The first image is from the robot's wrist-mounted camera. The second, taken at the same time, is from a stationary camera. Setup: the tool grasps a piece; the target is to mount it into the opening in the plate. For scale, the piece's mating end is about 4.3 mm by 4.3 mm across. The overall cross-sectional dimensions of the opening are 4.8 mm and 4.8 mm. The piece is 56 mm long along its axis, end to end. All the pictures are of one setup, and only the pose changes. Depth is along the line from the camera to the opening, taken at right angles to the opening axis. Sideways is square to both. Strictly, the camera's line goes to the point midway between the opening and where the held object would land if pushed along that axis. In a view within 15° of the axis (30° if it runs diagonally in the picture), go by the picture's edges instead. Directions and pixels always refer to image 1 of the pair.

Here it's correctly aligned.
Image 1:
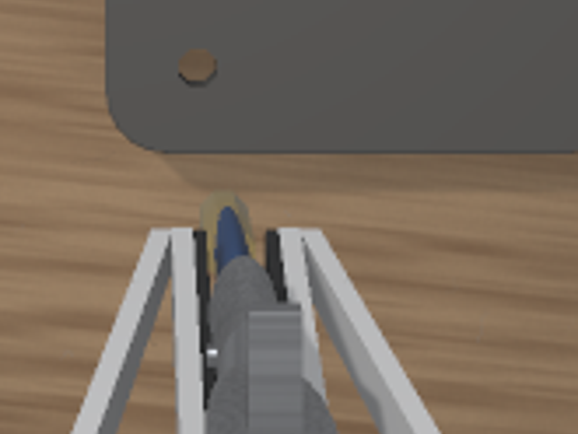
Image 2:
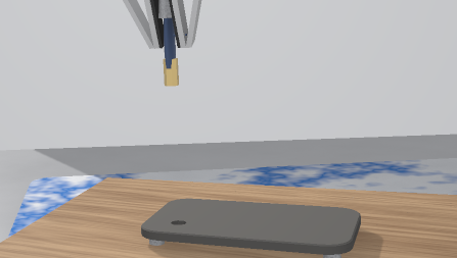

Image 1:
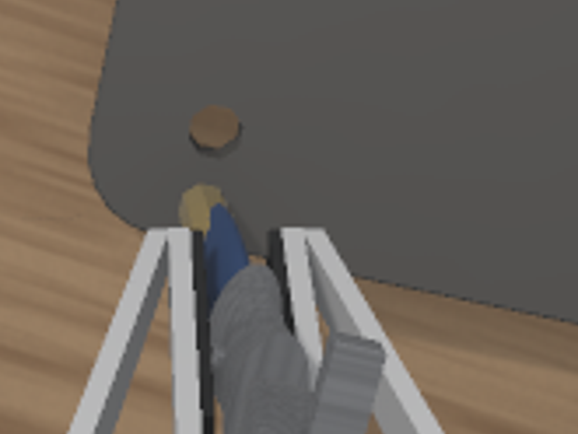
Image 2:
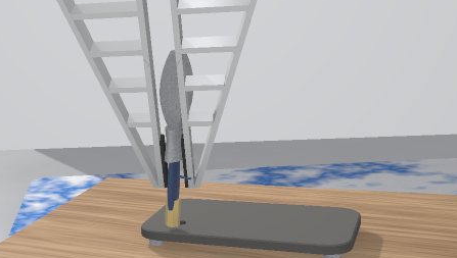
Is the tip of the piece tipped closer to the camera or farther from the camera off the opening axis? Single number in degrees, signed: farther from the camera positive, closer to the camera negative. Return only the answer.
-4

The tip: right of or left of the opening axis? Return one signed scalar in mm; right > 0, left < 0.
-2.3
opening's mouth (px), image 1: (215, 131)
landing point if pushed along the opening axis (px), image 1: (201, 201)

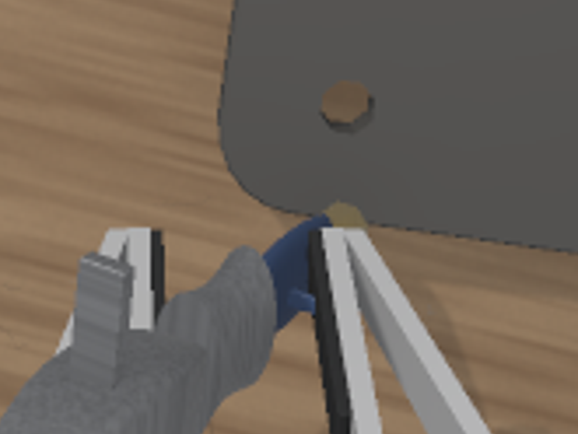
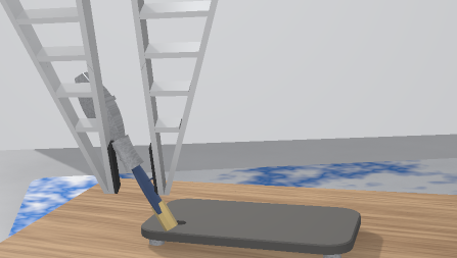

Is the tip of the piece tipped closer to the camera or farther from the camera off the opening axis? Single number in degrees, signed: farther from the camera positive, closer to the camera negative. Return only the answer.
15

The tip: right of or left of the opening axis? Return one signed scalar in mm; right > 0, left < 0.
-4.0
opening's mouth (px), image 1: (347, 107)
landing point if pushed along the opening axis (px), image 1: (343, 219)
